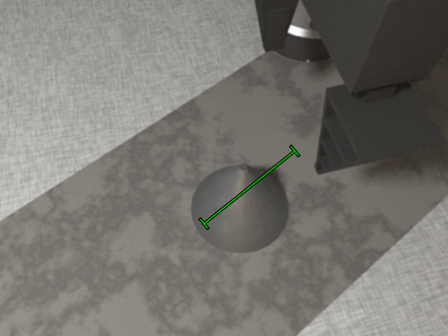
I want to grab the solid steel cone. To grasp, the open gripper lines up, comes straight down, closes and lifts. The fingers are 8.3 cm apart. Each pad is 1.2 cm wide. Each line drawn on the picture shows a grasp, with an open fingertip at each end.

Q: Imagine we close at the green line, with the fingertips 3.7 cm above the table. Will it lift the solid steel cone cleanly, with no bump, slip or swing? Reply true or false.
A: false
